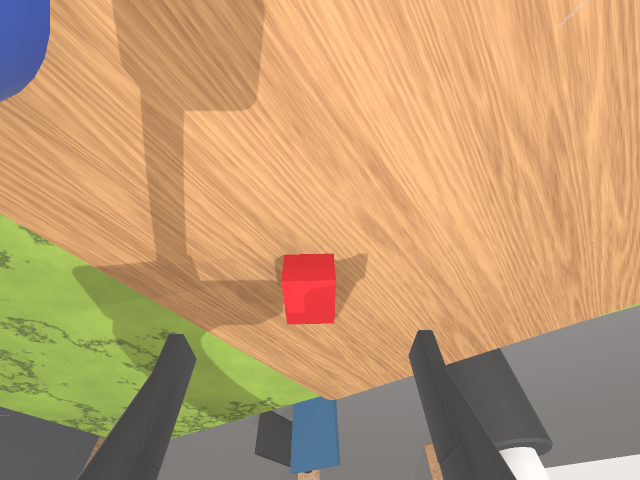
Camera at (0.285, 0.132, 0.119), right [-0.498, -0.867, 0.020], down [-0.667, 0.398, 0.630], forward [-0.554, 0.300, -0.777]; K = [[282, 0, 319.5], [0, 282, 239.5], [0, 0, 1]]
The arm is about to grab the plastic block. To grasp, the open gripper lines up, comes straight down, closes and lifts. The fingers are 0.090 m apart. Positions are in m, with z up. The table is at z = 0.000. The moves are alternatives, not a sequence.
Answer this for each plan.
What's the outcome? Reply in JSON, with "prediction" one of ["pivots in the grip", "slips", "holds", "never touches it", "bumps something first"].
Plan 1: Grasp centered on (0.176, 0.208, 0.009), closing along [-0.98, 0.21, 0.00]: {"prediction": "holds"}
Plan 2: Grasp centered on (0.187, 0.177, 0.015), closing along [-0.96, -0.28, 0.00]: {"prediction": "slips"}
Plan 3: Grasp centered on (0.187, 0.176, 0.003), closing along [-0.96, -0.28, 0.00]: {"prediction": "slips"}
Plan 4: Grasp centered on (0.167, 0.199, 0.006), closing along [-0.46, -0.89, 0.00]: {"prediction": "holds"}
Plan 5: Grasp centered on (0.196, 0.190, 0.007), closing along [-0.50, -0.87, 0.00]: {"prediction": "holds"}
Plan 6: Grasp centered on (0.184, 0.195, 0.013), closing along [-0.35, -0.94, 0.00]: {"prediction": "holds"}
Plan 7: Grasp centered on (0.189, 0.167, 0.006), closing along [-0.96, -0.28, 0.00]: {"prediction": "slips"}
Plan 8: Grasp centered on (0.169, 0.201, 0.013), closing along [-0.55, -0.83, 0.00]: {"prediction": "holds"}
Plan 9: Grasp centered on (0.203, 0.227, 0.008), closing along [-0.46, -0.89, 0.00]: {"prediction": "bumps something first"}
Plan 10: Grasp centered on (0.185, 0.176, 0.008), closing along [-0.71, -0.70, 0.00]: {"prediction": "holds"}
